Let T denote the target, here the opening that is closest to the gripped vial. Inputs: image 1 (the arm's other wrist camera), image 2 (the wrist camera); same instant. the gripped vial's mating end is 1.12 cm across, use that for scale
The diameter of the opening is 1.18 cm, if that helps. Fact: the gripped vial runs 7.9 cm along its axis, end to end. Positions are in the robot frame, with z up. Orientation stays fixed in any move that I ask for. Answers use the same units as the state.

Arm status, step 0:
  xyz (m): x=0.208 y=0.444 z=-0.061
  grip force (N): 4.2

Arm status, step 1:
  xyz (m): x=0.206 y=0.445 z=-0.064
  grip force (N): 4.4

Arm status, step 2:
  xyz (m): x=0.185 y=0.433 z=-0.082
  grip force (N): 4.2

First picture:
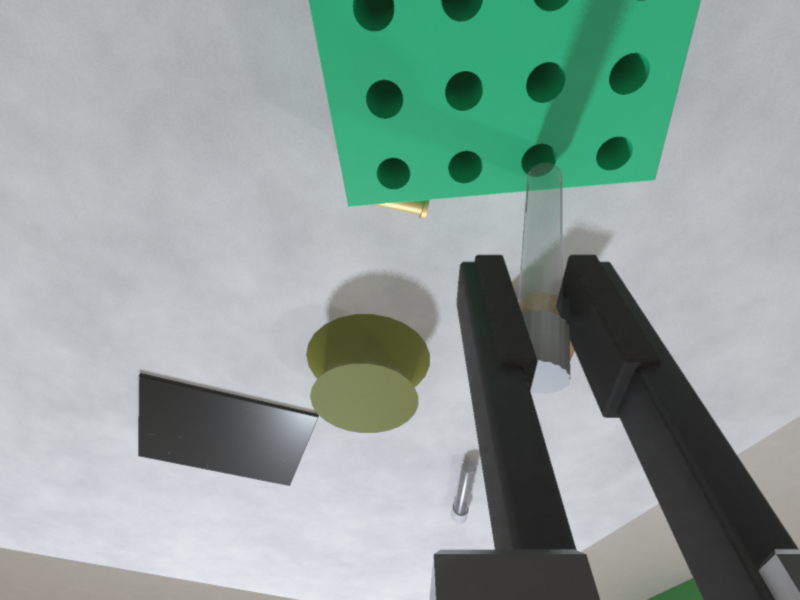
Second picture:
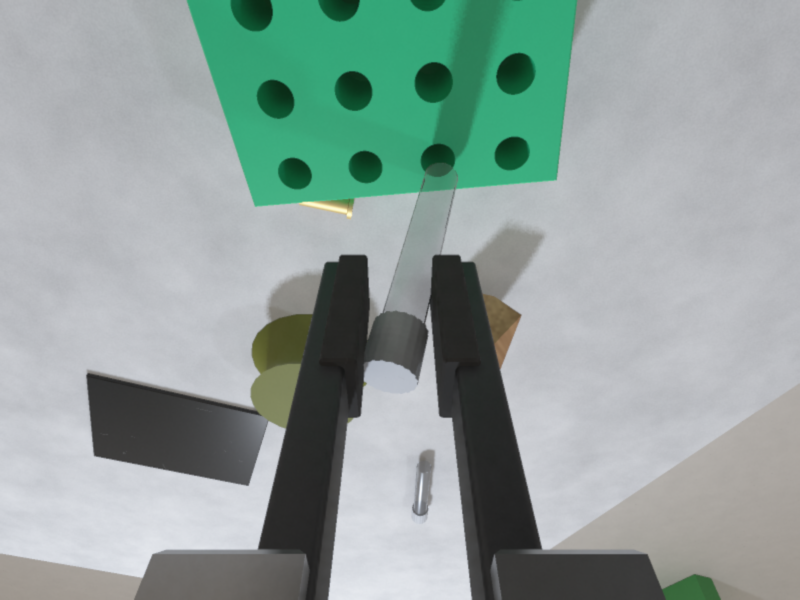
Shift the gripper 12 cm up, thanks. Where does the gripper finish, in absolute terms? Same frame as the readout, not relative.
x=0.185 y=0.433 z=0.038

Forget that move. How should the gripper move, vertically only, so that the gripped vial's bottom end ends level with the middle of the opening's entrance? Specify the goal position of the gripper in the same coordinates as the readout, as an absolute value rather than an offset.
x=0.185 y=0.433 z=-0.088

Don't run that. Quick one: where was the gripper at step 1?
x=0.206 y=0.445 z=-0.064
